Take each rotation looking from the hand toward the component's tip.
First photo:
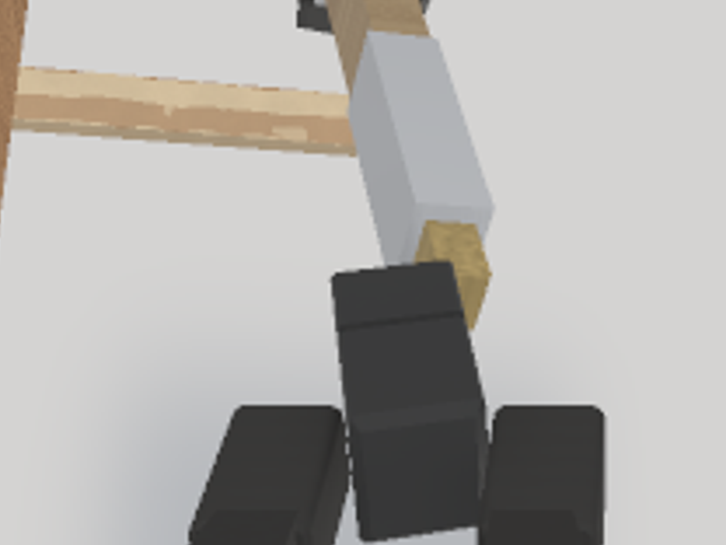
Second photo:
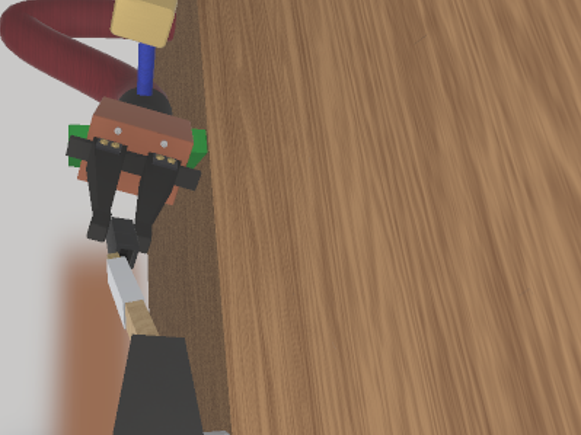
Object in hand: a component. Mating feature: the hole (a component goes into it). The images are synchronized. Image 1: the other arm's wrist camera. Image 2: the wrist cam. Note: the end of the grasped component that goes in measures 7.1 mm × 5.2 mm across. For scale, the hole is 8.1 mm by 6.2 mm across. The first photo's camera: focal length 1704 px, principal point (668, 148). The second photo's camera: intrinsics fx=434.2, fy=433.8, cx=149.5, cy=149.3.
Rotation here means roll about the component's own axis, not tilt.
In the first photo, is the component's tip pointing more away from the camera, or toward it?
toward

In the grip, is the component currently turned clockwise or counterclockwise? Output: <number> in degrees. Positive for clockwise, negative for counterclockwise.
-6

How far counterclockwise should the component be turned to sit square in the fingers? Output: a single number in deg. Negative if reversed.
-6
